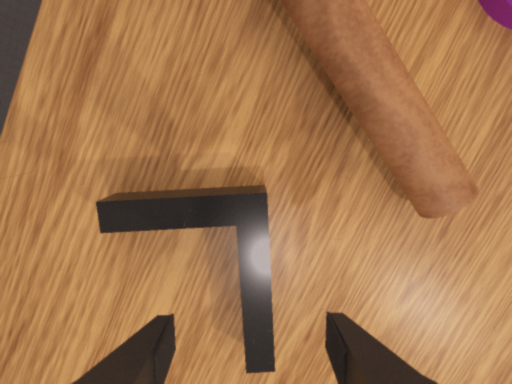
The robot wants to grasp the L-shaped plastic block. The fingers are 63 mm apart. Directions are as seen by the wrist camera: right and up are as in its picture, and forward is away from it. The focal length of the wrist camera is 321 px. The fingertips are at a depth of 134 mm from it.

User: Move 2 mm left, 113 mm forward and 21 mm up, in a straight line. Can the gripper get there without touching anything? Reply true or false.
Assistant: false

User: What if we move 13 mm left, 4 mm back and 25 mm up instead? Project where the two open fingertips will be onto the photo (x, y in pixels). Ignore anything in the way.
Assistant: [140, 274] and [296, 272]

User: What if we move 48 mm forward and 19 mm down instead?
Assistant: [196, 328] and [307, 326]

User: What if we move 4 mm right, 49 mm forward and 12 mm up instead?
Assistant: [203, 273] and [313, 272]

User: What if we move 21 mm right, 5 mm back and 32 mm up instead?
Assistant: [223, 256] and [378, 255]

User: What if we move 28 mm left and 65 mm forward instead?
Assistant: [156, 286] and [257, 284]

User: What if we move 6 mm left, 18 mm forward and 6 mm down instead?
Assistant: [172, 326] and [305, 325]
